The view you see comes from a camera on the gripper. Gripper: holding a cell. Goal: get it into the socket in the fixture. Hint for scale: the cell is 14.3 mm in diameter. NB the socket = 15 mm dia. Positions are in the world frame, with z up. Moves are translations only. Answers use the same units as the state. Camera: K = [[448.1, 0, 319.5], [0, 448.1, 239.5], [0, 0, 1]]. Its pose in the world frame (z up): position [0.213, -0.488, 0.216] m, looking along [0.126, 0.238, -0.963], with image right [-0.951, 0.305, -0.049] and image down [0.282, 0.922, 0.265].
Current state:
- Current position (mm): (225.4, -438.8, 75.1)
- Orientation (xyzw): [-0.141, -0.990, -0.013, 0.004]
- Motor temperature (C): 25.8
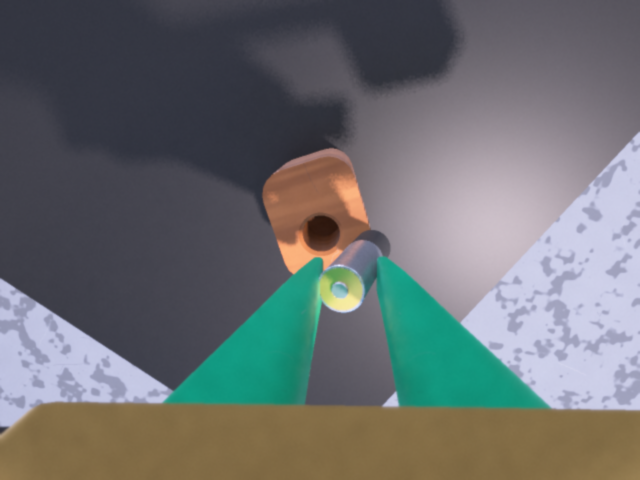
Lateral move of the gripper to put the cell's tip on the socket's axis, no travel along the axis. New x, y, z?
(243.4, -449.0, 75.1)
